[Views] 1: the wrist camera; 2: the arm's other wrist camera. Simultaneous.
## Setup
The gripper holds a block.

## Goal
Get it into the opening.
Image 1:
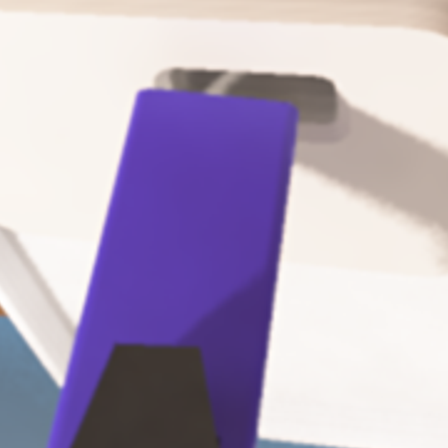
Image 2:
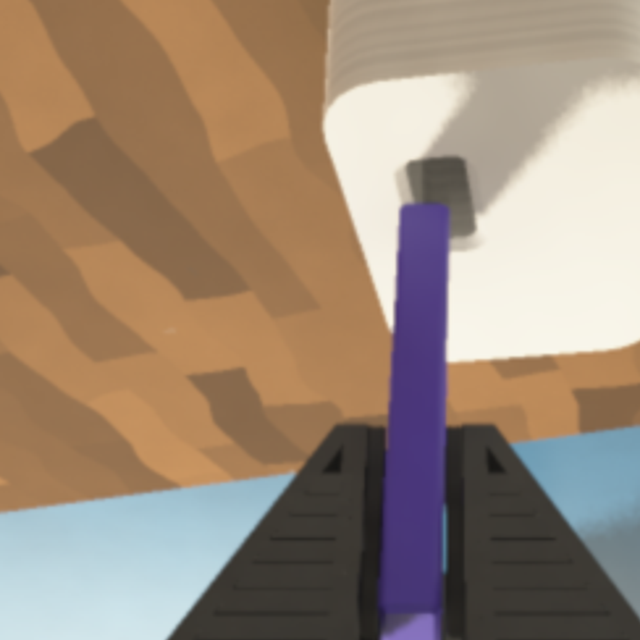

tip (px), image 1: (217, 111)
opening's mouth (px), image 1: (250, 106)
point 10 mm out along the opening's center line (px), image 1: (231, 183)
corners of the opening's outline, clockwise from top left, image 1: (163, 75), (332, 85), (338, 136), (176, 124)
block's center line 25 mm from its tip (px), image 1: (176, 328)
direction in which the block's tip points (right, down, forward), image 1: [0.20, -0.75, 0.63]
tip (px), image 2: (425, 240)
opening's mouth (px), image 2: (442, 207)
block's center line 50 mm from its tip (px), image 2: (412, 574)
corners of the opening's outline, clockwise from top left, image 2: (402, 168), (463, 162), (478, 243), (423, 248)
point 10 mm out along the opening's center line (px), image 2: (442, 268)
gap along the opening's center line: 3.3 mm
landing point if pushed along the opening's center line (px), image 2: (425, 221)
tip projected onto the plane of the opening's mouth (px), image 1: (223, 87)

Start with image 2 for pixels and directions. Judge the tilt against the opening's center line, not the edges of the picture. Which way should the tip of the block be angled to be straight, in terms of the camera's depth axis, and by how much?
Toward the camera, 4°

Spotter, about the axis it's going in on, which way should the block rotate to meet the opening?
Counterclockwise

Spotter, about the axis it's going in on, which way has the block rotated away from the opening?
Clockwise

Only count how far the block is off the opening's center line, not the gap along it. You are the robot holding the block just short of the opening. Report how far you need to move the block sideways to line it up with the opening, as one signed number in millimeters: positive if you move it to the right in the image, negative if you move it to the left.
+2.4 mm

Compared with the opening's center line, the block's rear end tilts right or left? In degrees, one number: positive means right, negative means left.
-1

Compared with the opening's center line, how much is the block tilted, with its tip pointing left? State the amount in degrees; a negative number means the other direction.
-1

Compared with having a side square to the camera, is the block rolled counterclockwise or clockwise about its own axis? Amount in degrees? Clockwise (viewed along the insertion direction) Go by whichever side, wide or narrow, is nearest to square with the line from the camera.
counterclockwise, 2°

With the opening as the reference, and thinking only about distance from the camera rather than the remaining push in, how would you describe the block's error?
Further from the camera than the target
